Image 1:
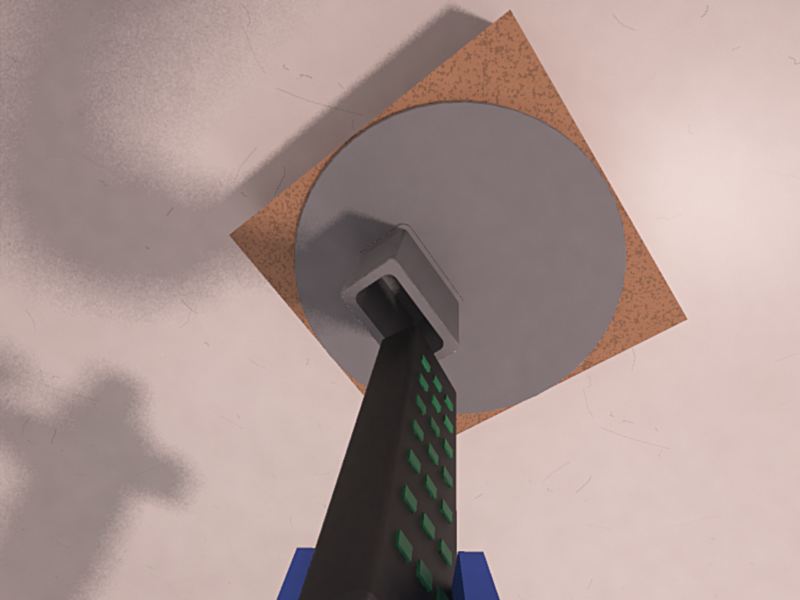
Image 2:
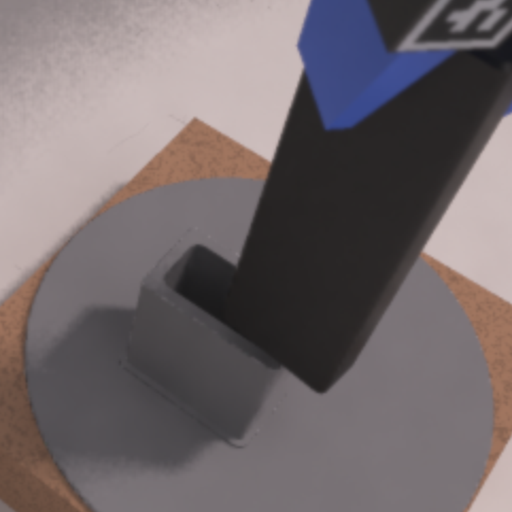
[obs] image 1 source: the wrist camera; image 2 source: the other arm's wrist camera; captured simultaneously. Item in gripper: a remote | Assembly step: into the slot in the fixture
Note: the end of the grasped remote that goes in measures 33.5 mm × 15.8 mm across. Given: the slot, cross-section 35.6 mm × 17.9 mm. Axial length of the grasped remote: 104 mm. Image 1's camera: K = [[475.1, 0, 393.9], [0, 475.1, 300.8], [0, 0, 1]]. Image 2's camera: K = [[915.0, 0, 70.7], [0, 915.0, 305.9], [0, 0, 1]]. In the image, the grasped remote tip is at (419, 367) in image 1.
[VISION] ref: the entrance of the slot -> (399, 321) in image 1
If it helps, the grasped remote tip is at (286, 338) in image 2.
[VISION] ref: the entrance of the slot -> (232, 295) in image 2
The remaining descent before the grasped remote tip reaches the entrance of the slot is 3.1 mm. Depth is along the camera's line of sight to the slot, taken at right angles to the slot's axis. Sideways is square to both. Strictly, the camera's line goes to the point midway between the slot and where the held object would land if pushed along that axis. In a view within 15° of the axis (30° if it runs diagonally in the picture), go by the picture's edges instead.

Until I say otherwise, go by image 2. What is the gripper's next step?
Turn the remote 7° counterclockwise, as seen from its rear end. Shift the remote 17.1 mm left and 8.2 mm farther from the camera. Then push it straight in.
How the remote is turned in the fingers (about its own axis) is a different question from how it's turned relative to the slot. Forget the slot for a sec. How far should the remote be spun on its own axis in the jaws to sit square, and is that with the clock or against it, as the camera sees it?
31 degrees with the clock
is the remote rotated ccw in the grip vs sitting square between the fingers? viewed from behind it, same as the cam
yes
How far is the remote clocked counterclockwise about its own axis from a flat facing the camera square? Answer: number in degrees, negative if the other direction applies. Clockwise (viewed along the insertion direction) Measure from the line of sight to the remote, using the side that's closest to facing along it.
-17
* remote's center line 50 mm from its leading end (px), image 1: (406, 456)
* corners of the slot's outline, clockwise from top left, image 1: (351, 296), (390, 270), (447, 345), (408, 368)
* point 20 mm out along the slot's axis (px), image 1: (393, 347)
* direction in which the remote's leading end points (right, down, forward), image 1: [0.12, -0.37, 0.92]
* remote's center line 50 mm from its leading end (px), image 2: (344, 212)
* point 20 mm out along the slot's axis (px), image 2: (248, 251)
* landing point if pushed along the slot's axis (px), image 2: (283, 344)
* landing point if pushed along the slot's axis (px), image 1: (419, 363)
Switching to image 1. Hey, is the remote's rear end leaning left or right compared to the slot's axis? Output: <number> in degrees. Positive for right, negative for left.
0
